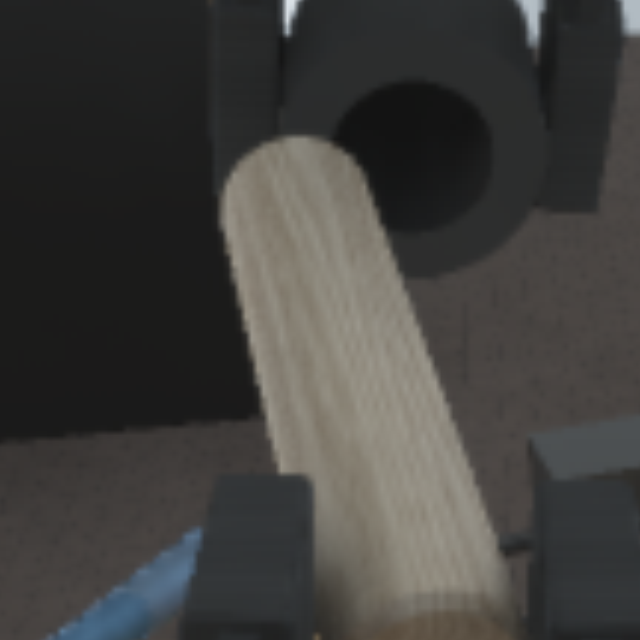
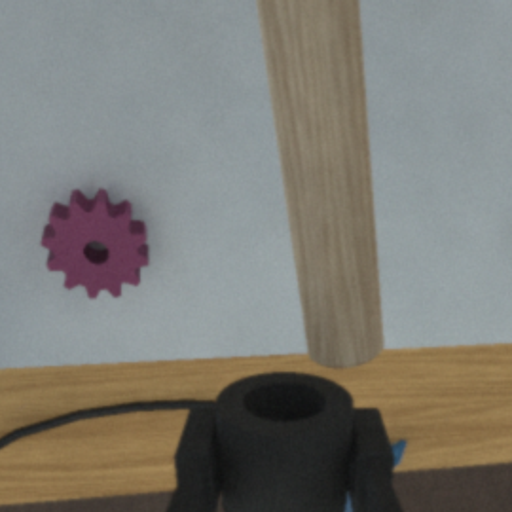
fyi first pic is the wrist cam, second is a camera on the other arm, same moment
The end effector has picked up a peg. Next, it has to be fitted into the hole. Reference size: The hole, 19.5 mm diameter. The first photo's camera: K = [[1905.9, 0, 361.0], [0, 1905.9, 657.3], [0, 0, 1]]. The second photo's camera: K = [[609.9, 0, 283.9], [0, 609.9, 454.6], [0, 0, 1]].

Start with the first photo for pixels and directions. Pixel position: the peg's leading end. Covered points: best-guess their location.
(293, 202)
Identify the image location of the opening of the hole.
(411, 159)
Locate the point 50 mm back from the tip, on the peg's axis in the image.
(364, 444)
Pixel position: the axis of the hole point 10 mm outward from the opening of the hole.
(413, 199)
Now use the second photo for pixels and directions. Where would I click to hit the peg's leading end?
(346, 353)
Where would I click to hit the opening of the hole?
(284, 400)
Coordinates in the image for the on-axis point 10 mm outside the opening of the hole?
(284, 361)
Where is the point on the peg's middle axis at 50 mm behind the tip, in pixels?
(318, 95)
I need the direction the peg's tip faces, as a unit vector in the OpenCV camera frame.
[0.16, 0.82, 0.55]
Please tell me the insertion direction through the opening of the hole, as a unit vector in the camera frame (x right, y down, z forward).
[0.00, 0.84, 0.54]
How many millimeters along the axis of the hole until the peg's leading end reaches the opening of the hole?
11.8 mm
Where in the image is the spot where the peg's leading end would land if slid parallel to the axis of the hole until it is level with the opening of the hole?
(343, 400)
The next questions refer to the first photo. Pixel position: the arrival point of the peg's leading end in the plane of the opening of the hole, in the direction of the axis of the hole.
(296, 154)
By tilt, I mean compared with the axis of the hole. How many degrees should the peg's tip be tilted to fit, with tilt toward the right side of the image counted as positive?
9°
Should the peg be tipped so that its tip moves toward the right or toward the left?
Its tip should move toward the right.
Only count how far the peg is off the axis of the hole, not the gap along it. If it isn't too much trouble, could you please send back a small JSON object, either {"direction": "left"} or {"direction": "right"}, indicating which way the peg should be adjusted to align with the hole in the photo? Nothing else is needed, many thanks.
{"direction": "right"}
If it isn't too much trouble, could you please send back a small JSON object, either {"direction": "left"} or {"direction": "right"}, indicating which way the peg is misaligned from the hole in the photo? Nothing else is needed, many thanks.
{"direction": "left"}
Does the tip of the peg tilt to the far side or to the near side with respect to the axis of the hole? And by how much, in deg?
far side, 1°
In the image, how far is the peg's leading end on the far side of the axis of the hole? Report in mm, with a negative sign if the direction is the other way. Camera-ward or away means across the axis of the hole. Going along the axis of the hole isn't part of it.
-0.4
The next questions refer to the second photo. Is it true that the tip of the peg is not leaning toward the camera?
Yes
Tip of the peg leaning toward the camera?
No
